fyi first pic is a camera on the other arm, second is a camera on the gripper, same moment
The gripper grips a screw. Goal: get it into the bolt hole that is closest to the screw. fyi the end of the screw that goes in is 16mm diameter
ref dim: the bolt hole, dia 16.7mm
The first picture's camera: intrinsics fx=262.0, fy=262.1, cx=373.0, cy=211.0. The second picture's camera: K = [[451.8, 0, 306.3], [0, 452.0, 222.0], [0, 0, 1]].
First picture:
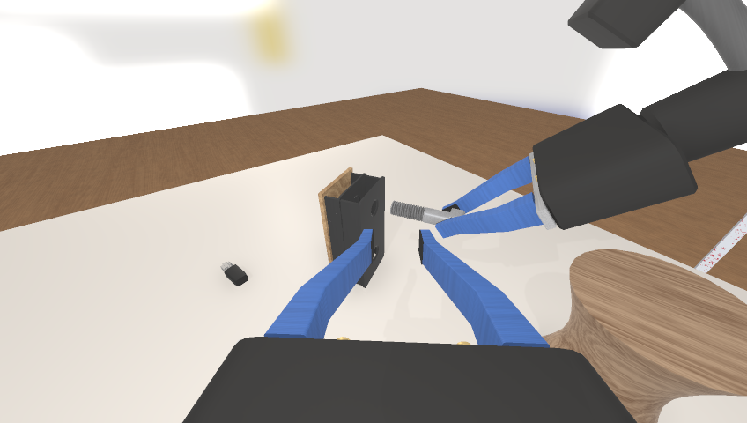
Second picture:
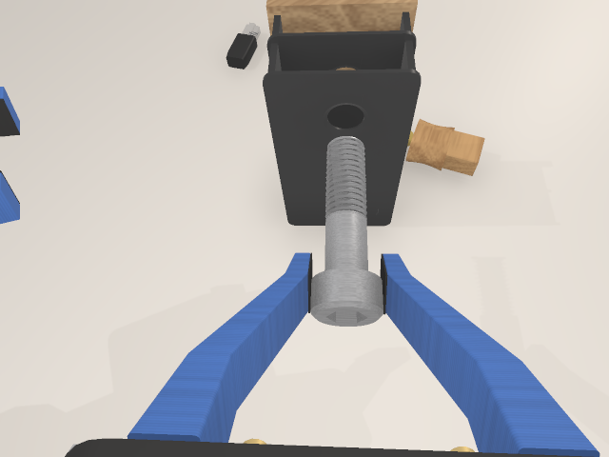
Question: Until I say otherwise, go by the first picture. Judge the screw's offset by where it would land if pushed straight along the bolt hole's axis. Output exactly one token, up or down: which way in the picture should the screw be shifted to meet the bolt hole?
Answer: down
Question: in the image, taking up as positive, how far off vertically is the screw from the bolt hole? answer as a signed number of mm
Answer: +4.8 mm
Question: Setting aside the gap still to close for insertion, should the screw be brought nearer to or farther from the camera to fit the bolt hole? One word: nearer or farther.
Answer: farther
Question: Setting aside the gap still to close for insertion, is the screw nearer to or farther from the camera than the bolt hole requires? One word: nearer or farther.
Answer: nearer
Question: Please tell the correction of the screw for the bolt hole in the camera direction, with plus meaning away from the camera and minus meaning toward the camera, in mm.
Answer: +3.7 mm
